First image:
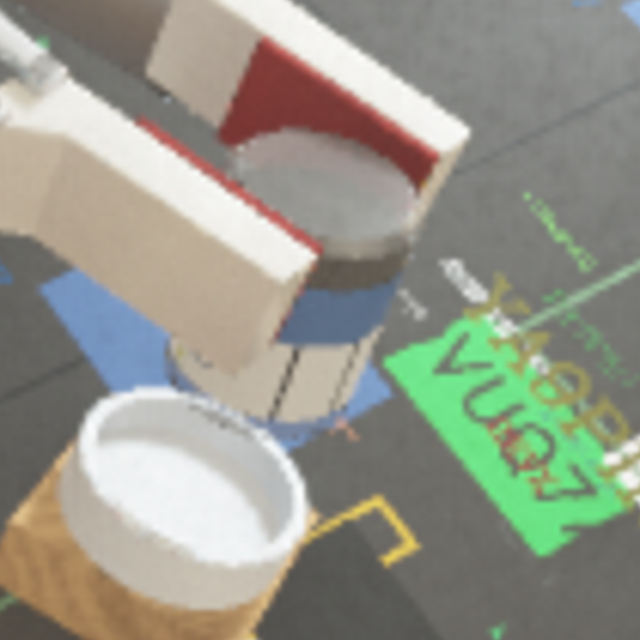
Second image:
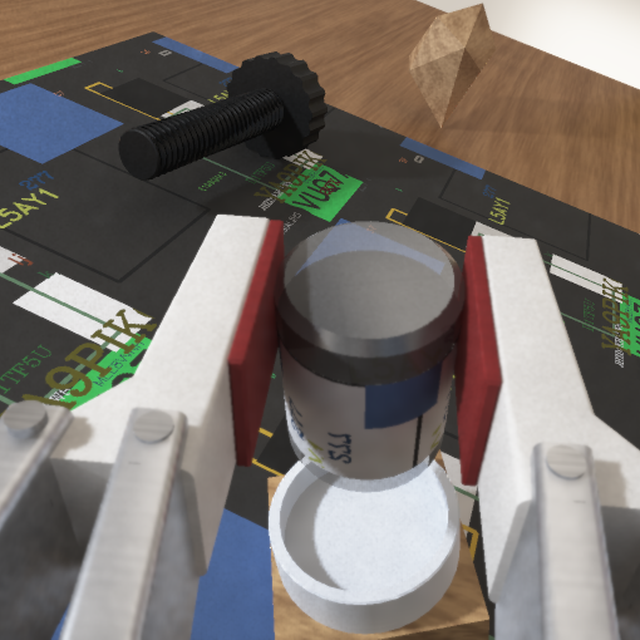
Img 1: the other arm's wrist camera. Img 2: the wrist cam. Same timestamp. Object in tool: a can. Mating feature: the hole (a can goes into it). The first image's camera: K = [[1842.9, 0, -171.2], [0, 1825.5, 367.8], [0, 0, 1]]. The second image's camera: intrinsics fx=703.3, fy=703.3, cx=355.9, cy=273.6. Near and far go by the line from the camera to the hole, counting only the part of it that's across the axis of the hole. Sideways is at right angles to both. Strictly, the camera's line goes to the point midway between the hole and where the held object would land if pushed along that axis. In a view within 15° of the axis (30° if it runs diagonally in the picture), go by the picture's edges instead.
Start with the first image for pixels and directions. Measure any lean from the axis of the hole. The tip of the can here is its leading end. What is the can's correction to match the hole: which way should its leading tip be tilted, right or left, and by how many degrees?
Left, 7 degrees

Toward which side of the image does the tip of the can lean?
Right

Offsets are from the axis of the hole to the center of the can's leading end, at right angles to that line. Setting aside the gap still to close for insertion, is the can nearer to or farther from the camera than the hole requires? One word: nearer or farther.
nearer

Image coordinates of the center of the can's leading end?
(253, 382)

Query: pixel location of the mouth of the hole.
(195, 472)

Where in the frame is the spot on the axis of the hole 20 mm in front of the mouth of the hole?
(236, 398)

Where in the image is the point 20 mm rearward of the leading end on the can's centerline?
(284, 297)

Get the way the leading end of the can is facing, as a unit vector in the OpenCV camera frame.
[-0.11, 0.73, 0.68]

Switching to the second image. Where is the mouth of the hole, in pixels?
(363, 510)

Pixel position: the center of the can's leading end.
(365, 427)

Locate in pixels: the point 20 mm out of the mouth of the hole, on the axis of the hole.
(356, 455)

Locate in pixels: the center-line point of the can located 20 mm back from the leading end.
(367, 366)

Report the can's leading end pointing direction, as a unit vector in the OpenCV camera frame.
[0.00, 0.73, 0.69]

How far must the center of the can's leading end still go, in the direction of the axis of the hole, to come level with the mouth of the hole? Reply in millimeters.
26.9 mm

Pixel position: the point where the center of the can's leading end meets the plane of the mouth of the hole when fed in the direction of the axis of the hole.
(374, 503)

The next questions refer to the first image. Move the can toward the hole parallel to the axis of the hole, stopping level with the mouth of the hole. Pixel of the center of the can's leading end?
(195, 484)

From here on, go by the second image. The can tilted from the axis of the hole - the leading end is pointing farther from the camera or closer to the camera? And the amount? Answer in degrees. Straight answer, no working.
7° farther

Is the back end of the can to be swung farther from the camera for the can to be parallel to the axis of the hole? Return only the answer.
yes
